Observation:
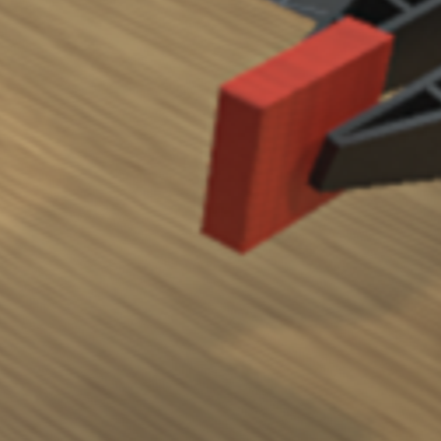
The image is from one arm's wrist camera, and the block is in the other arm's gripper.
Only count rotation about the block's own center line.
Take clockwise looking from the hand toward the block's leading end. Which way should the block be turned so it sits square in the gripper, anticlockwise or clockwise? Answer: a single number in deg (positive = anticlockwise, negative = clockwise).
12.5
